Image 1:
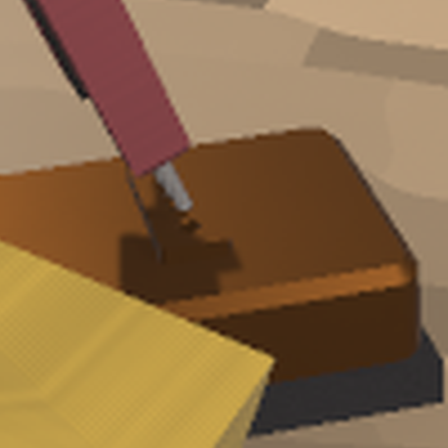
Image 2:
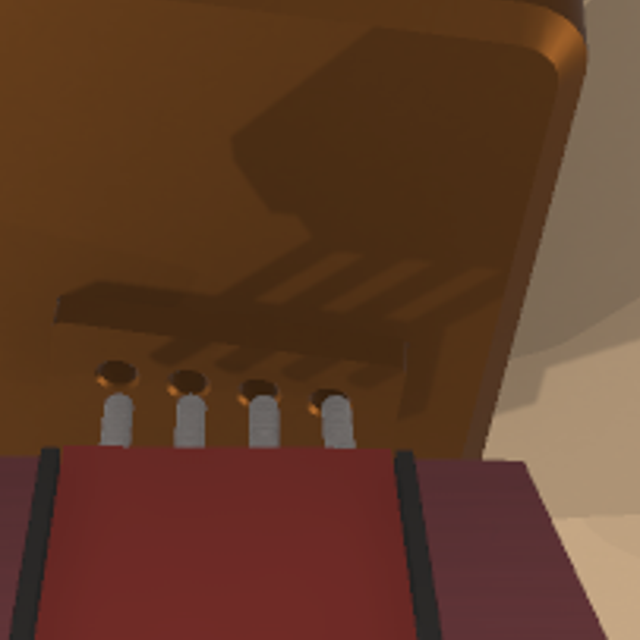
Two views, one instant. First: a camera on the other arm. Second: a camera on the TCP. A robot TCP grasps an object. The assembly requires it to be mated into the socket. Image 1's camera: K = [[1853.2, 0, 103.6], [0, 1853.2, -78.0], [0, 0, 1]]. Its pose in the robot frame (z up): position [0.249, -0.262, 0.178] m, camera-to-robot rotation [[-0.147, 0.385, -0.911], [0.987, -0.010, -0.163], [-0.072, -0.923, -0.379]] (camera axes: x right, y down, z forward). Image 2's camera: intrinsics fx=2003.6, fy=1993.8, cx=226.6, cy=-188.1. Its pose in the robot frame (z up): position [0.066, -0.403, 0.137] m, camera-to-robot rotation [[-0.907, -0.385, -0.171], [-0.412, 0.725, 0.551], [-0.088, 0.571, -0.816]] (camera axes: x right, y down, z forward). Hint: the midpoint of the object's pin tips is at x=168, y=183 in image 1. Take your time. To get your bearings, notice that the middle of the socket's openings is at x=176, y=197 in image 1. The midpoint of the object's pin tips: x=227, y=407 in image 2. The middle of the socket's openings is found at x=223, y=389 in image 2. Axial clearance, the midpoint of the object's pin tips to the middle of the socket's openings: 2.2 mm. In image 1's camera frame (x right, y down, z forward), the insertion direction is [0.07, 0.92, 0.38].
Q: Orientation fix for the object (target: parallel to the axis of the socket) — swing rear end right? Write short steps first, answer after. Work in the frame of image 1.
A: Tip at x=168, y=183
10 mm back along its center line: x=138, y=127
If it were straight, that would be at x=164, y=120
The difference has a component of 26.0 px left
At about 7.27 px/mm, that's 26.0 / 7.27 = 3.6 mm
Its rear end leans asin(3.6 / 10) = 21° that way, so its tip points right
So: Yes

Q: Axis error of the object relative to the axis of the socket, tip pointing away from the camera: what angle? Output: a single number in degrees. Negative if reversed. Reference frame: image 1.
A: 1

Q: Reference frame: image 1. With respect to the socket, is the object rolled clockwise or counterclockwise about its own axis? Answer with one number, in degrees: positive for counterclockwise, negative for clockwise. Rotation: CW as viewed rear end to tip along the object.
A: 6

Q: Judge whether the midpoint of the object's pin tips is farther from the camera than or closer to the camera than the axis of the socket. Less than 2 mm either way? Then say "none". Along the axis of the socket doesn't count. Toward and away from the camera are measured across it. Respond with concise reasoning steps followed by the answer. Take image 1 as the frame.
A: Image 1: tip at x=168, y=183, socket at x=176, y=197
Image 2: tip at x=227, y=407, socket at x=223, y=389
Let g be the gap along the axis, d the offset away from image 1's camera, and s the offset to the right in image 1
s ≈ -1.0 mm
In image 1 it looks 2.0 mm out along the axis: 0.86 g + 0.51 d = 2.0
In image 2 it looks 0.4 mm across the axis (right is positive): 0.98 d - 0.2 s = 0.4
Solving: g = 2.2 mm, d = 0.2 mm
So: none

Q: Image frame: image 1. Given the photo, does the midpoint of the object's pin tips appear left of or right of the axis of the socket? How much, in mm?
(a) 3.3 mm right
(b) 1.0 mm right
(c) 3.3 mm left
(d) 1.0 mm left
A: d
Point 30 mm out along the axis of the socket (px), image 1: x=163, y=3
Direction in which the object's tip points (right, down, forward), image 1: [0.42, 0.83, 0.36]
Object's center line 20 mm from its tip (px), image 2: x=226, y=584
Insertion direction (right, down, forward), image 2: [0.09, -0.57, 0.82]
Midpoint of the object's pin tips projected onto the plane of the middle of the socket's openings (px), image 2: x=230, y=381
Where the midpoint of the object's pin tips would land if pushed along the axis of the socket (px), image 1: x=169, y=197
